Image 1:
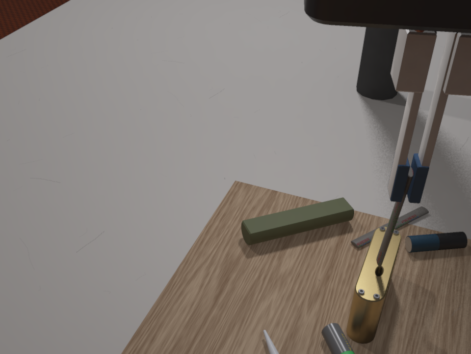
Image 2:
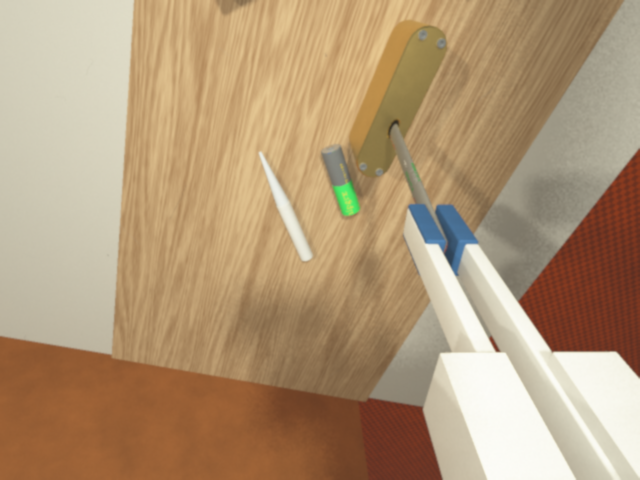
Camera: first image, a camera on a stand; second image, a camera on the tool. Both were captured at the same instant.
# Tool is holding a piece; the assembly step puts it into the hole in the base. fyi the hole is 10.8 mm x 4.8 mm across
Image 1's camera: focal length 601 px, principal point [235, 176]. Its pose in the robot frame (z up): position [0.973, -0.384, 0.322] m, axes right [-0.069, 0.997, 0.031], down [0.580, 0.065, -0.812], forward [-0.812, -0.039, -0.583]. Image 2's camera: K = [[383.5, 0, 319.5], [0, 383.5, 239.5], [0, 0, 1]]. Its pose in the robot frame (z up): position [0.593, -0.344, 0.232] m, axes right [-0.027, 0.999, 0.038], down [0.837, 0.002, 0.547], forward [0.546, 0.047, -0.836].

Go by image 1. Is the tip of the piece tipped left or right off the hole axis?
Left

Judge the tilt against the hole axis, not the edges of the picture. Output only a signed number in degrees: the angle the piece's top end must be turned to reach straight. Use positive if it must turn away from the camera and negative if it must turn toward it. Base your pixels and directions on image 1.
9.2

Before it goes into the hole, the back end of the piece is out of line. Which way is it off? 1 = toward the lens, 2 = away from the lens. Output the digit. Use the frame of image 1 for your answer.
1

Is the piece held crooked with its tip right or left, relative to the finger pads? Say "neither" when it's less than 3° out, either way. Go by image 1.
neither

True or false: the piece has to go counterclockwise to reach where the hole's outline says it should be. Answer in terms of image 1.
False.

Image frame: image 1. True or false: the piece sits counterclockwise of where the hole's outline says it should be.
True.

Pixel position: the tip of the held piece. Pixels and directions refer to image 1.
[379, 261]

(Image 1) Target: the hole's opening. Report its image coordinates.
[379, 271]

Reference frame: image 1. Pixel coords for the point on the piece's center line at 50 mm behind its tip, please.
[395, 214]

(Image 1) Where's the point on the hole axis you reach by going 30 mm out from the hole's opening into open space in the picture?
[386, 239]

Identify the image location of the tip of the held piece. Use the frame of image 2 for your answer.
[394, 132]

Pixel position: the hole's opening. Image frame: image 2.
[393, 128]

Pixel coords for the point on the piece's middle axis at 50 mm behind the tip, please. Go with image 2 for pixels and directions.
[415, 186]

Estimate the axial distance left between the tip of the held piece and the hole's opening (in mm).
9 mm

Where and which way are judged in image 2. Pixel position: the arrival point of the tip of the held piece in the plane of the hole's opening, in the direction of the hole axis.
[391, 127]

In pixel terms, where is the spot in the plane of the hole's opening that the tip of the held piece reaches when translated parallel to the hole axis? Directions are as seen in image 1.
[377, 270]
